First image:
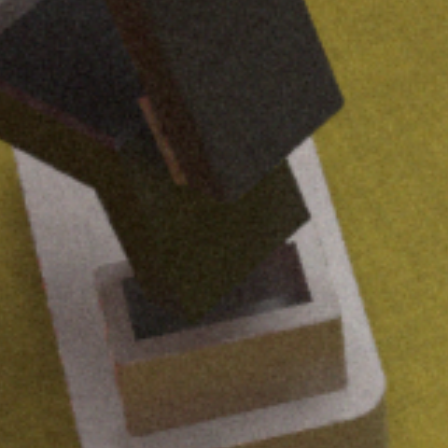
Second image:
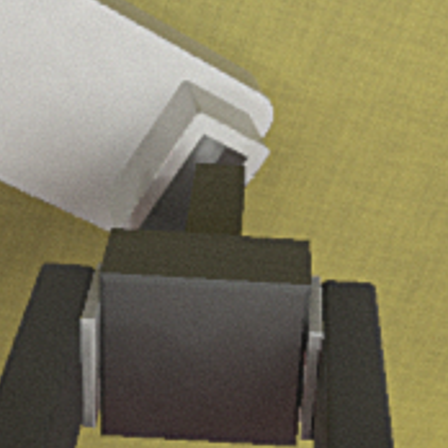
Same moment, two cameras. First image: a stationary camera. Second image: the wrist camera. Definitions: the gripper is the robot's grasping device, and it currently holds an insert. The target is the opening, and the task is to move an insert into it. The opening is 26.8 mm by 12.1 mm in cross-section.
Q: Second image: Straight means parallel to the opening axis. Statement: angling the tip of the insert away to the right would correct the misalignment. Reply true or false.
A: false

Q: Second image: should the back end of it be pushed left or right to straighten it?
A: right

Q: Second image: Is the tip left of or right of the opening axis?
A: right

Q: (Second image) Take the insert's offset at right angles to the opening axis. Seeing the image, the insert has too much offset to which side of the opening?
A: The right

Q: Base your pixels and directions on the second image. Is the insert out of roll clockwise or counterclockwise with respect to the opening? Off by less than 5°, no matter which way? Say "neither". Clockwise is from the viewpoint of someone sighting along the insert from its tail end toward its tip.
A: counterclockwise

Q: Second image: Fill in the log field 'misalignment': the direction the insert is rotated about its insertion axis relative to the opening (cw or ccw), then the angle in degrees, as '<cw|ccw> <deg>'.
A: ccw 32
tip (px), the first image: (232, 264)
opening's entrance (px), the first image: (216, 290)
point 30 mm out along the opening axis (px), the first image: (196, 161)
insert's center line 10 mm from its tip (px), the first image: (210, 216)
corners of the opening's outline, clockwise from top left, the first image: (119, 279), (295, 240), (313, 301), (135, 341)
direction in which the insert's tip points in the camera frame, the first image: [0.25, 0.71, 0.66]
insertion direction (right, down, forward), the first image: [0.01, 0.63, 0.78]
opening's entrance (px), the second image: (192, 194)
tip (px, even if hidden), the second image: (219, 212)
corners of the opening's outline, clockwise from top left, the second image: (203, 133), (249, 157), (181, 253), (135, 231)
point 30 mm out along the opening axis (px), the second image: (220, 270)
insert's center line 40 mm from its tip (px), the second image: (204, 339)
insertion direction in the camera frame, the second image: [-0.25, -0.35, 0.90]
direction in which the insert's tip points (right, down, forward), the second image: [0.02, -0.40, 0.92]
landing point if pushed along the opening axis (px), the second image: (211, 191)
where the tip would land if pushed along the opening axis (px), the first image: (237, 303)
